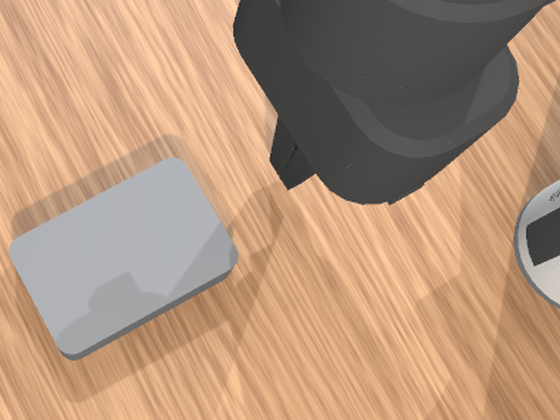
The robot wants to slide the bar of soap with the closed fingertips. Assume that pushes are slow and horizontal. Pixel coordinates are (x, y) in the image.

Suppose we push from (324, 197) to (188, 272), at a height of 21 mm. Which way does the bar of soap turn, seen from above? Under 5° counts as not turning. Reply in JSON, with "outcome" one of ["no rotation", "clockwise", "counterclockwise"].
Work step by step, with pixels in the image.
In the image, it goes mostly left.
The center of mass is at (123, 259).
The push's line passes below the center of mass.
Pushing left, below the center of mass, turns it clockwise.
Answer: {"outcome": "clockwise"}
